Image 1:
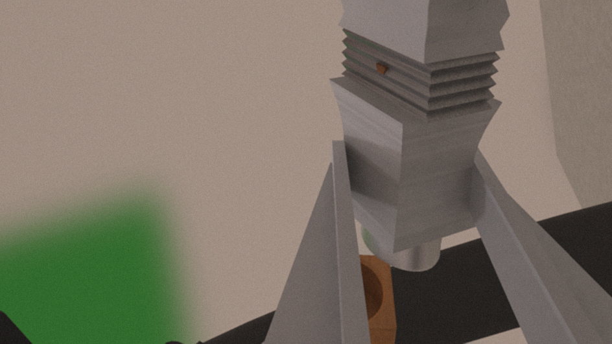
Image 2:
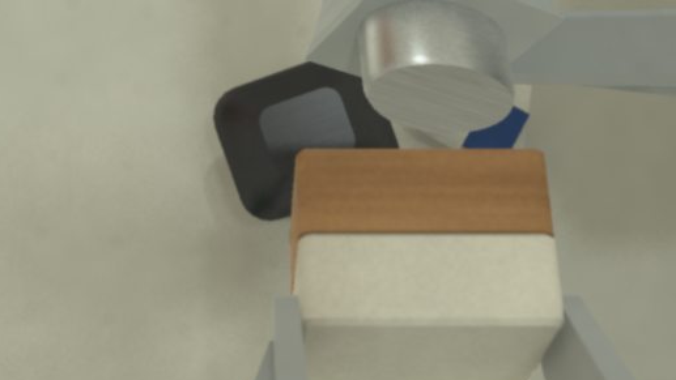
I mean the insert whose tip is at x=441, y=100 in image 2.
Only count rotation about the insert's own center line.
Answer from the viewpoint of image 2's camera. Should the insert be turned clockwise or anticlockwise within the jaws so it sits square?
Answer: Anticlockwise

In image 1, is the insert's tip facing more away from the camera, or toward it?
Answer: Away

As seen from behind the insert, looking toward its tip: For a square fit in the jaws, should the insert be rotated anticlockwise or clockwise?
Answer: Clockwise
